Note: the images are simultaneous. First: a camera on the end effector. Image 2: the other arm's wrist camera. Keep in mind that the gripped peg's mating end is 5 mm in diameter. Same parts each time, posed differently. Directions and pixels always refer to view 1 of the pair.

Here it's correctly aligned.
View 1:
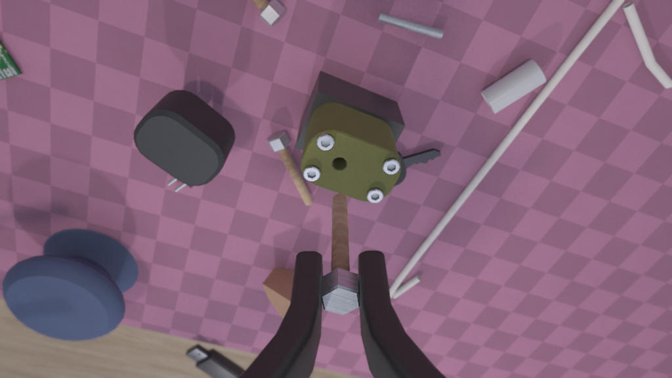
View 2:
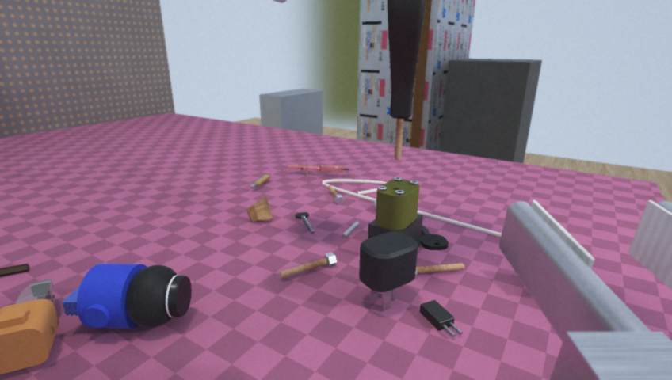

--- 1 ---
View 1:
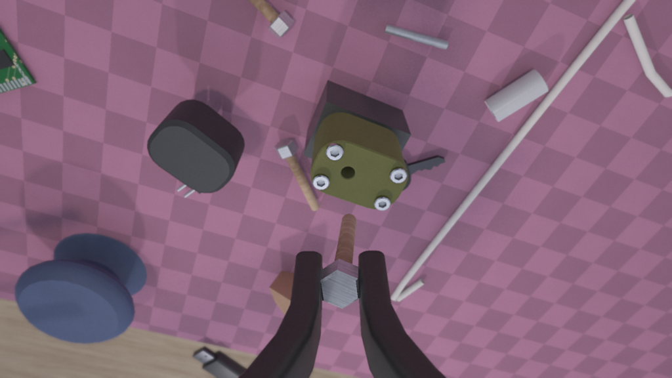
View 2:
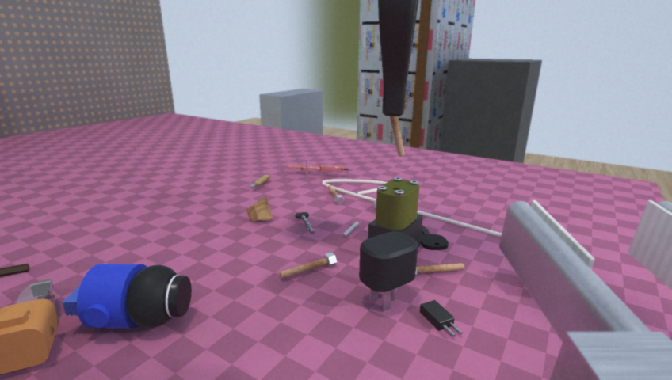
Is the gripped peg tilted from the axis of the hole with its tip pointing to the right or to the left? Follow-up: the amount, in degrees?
right, 4 deg

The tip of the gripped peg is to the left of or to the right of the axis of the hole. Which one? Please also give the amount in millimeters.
left, 0.3 mm

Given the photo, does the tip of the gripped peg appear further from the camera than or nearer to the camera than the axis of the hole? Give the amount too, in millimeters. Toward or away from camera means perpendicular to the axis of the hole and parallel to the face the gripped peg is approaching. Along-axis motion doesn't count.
further, 2.9 mm

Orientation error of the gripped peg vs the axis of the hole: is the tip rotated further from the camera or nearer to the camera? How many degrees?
further, 15 deg
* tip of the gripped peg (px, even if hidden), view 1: x=349, y=219
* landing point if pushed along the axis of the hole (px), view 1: x=347, y=179
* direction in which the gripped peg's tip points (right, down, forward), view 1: [0.08, -0.31, 0.95]
